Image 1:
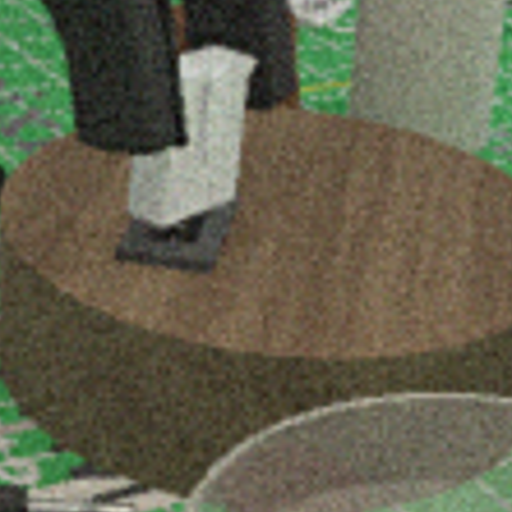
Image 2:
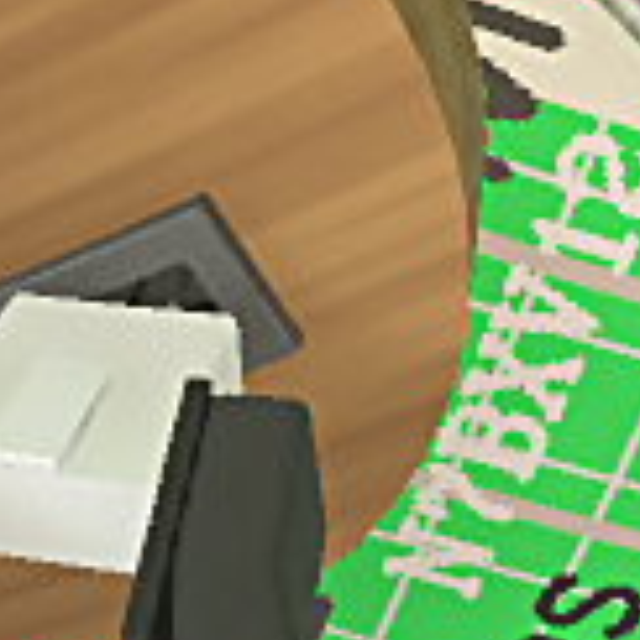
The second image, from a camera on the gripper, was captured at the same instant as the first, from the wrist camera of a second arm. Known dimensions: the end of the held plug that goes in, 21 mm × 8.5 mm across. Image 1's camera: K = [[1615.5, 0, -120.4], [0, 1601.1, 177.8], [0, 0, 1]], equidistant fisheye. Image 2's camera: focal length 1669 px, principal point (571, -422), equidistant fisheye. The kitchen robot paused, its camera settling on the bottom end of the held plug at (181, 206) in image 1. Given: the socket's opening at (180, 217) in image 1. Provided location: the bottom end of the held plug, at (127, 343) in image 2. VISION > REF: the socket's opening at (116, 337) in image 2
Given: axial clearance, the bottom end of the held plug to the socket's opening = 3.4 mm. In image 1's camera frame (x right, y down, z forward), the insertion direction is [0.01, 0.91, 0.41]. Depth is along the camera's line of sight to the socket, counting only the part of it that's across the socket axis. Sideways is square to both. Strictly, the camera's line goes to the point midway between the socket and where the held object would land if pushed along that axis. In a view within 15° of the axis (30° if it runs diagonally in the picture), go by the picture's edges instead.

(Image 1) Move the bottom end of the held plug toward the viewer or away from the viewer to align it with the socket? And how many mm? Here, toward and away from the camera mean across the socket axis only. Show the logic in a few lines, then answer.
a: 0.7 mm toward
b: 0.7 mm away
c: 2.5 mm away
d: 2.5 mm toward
Image 1: leading end at (181, 206), socket at (180, 217)
Image 2: leading end at (127, 343), socket at (116, 337)
Let g be the gap along the axis, d the offset away from image 1's camera, and s the offset to the right in image 1
s ≈ 0.0 mm
In image 1 it looks 2.0 mm out along the axis: 0.9 g + 0.43 d = 2.0
In image 2 it looks 0.1 mm out along the axis: 0.57 g + 0.74 d - 0.35 s = 0.1
Solving: g = 3.4 mm, d = -2.5 mm
=> c
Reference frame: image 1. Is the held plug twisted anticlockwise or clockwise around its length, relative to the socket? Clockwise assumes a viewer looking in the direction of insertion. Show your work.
Across its leading end, its midline runs from (163, 198) to (199, 213)
Matched to the socket, that would run from (158, 202) to (204, 210)
So it's rolled about 28° clockwise
=> Clockwise
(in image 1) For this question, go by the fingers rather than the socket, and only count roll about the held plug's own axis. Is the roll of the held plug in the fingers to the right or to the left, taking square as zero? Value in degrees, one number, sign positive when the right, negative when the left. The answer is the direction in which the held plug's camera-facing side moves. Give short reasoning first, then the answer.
Across its leading end, its midline runs from (163, 198) to (199, 213)
Square in the fingers, that would run from (163, 198) to (199, 213)
So it's rolled about 0°
=> 0
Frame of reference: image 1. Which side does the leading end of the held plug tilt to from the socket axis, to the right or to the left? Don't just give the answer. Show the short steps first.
Leading end at (181, 206)
20 mm back along its center line: (192, 102)
If it were straight, that would be at (188, 103)
The difference has a component of 3.6 px to the right
At about 5.71 px/mm, that's 3.6 / 5.71 = 0.6 mm
Its back end leans asin(0.6 / 20) = 2° that way, so its leading end points to the left
=> Left
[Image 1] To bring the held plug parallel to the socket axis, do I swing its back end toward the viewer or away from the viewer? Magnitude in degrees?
2 degrees toward
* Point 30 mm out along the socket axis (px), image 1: (191, 63)
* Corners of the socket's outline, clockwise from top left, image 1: (169, 190), (215, 197), (193, 245), (144, 238)
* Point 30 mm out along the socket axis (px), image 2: (23, 526)
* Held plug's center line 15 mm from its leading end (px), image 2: (75, 432)
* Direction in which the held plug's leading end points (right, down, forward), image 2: [0.05, -0.09, 0.99]
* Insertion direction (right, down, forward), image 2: [0.00, -0.09, 1.00]
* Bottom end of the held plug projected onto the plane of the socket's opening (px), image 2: (136, 324)
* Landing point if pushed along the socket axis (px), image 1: (180, 223)
